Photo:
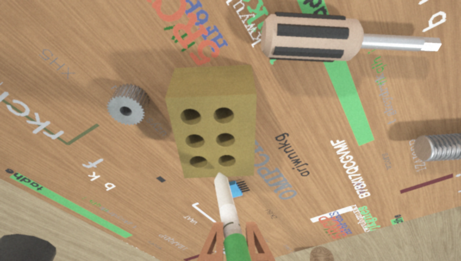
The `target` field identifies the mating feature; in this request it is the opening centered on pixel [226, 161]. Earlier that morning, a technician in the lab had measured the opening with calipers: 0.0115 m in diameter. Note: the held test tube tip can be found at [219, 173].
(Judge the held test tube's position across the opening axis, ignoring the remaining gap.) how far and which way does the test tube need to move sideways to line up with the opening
4.8 mm right

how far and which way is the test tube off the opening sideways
4.8 mm left

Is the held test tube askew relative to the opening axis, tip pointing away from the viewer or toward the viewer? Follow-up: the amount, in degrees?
Away, 16°

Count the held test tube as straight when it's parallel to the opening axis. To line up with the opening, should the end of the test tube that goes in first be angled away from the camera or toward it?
toward

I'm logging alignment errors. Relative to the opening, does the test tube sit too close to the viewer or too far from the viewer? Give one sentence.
It sits too far from the viewer.

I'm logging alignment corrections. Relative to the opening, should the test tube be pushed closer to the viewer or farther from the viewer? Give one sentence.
It should be pushed closer to the viewer.
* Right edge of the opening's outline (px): [235, 161]
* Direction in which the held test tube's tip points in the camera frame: [-0.17, -0.41, 0.90]
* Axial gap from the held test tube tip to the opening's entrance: 4.3 mm
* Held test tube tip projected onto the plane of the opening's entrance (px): [219, 168]
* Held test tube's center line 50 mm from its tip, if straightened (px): [218, 249]
